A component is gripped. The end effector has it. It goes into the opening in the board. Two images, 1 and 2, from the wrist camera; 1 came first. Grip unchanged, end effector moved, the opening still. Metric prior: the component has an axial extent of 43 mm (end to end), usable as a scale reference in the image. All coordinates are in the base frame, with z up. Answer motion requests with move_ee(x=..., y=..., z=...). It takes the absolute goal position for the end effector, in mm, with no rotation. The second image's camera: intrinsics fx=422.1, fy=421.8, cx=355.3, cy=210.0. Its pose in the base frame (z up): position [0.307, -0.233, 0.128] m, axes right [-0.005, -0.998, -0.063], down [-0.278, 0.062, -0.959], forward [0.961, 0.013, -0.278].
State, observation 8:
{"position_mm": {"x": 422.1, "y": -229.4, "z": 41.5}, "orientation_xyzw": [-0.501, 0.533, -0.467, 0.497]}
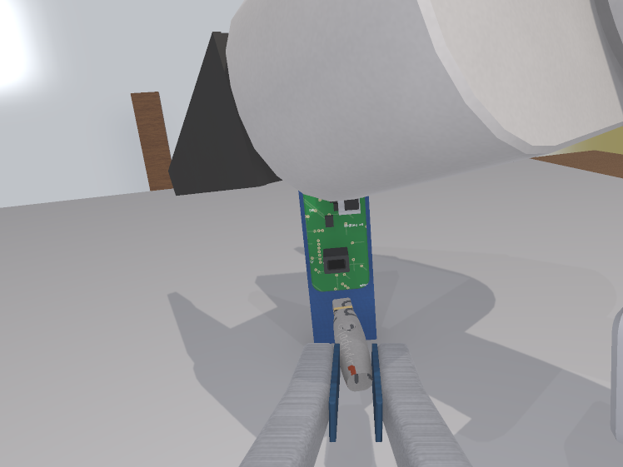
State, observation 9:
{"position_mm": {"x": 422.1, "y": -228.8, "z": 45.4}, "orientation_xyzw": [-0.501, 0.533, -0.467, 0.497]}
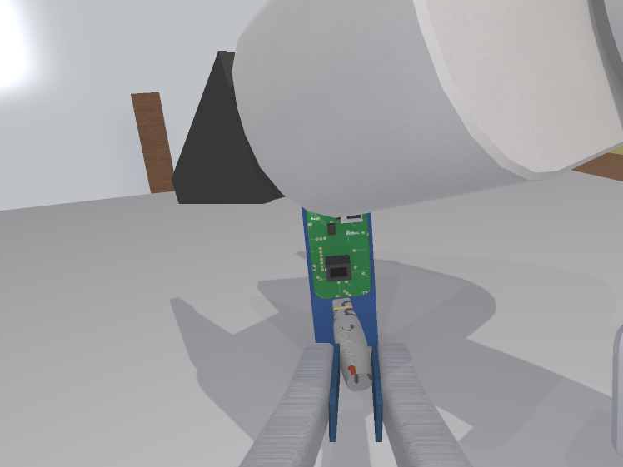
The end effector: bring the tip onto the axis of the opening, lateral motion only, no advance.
move_ee(x=422.1, y=-228.7, z=46.9)
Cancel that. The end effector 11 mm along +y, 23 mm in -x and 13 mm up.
move_ee(x=399.1, y=-217.8, z=58.4)
